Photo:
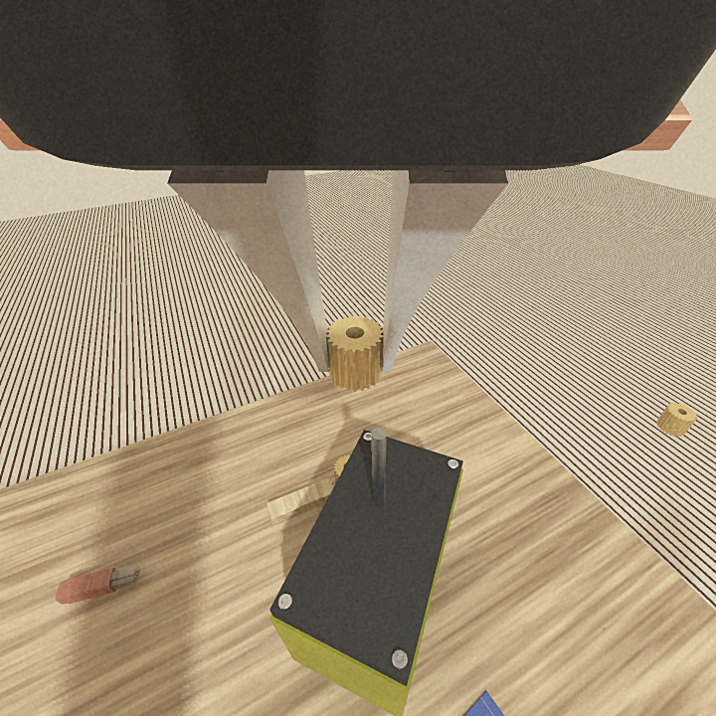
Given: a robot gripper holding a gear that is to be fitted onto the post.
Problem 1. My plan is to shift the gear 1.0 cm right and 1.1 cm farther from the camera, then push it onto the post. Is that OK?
Not yet. That move goes the wrong way. Tilt the gear's top 2.2° farther from the camera, pivoting on its leading end. Move the gear 1.0 cm right and 1.1 cm closer to the camera. Then guide it straight on.
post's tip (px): [378, 433]
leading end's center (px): [355, 372]
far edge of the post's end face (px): [378, 427]
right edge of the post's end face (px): [386, 433]
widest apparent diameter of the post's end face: 15 px
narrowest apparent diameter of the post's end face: 12 px
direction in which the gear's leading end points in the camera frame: [0.00, 0.75, 0.67]
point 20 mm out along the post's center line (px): [378, 404]
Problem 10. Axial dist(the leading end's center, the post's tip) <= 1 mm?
no
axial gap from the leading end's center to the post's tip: 3.0 cm
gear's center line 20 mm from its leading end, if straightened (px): [354, 336]
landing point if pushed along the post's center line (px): [358, 416]
